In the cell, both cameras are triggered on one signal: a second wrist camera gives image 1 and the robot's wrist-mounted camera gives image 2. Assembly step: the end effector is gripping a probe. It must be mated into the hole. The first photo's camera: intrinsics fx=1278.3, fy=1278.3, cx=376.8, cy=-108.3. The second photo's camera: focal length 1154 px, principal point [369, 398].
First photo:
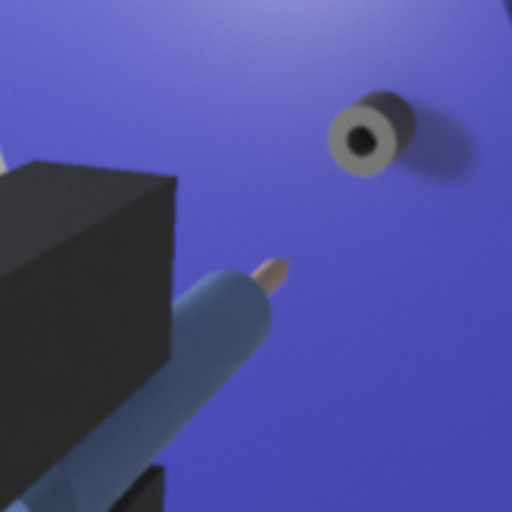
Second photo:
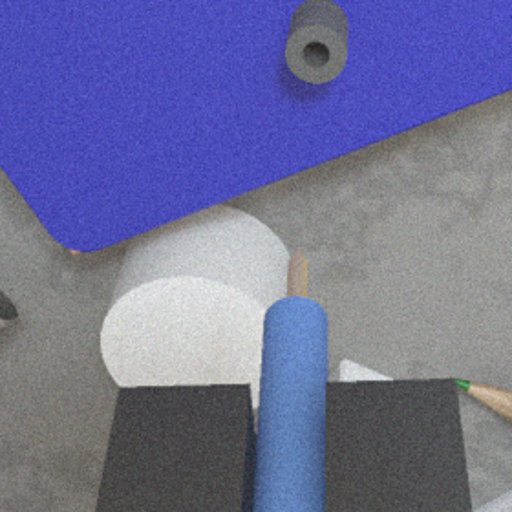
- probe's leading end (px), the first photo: [287, 260]
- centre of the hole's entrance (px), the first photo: [361, 141]
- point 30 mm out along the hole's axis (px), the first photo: [280, 208]
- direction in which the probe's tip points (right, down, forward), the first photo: [0.25, -0.02, 0.97]
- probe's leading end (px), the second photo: [298, 246]
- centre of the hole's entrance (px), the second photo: [316, 54]
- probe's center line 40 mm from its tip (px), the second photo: [291, 473]
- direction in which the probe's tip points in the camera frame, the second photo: [-0.03, -0.68, 0.73]
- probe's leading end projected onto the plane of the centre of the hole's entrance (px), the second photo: [315, 90]
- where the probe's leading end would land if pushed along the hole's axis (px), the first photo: [404, 148]
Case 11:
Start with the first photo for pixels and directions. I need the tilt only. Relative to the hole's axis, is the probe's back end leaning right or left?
right
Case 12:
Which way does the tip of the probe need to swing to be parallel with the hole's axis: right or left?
right
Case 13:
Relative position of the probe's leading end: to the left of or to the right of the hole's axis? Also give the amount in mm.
right, 5.9 mm
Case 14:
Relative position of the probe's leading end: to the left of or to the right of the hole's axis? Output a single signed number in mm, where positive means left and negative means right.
-5.9
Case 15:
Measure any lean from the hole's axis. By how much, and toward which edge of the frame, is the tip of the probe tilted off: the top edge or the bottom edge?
2° toward the bottom edge
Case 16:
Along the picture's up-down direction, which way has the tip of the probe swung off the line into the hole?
Downward
